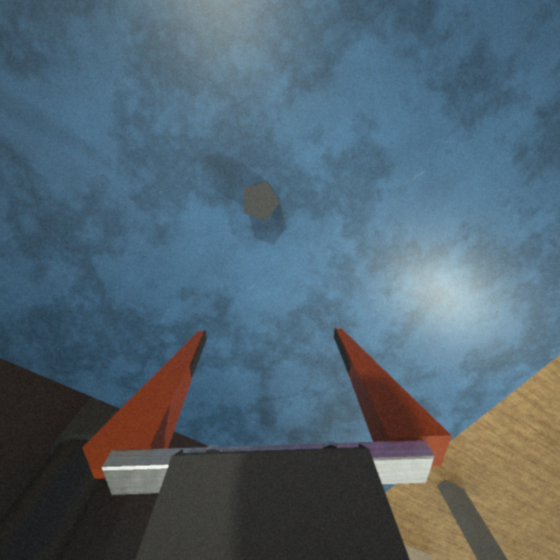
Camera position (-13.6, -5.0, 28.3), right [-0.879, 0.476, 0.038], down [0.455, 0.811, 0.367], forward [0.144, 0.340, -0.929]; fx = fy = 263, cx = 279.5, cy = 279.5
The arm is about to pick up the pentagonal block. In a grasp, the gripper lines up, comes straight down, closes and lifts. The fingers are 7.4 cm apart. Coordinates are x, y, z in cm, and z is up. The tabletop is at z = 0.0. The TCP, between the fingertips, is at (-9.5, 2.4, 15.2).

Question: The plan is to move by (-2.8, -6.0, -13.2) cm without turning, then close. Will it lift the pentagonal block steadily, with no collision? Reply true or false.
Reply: true

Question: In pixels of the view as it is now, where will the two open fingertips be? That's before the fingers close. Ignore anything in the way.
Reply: (225, 197) and (303, 197)
